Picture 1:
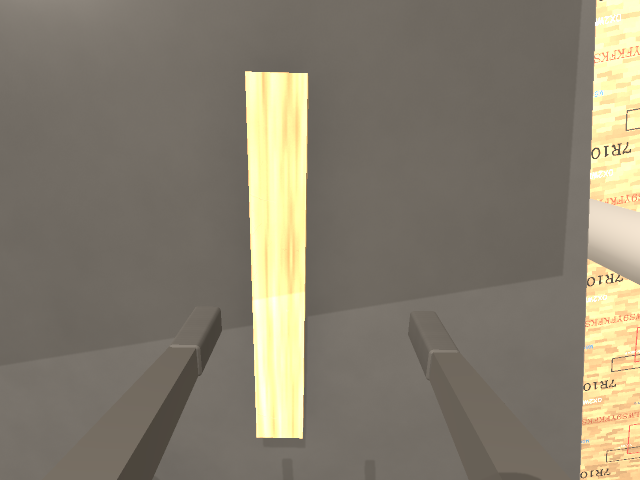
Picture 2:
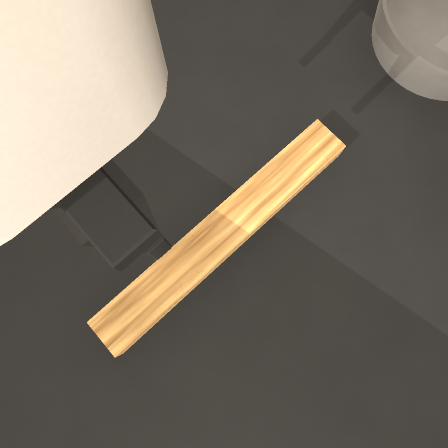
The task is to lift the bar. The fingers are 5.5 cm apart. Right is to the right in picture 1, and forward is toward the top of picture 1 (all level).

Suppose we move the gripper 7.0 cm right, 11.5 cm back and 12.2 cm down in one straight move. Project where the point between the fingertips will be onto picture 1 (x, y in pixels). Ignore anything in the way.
(418, 380)

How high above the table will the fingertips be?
2.6 cm

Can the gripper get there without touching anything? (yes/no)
yes
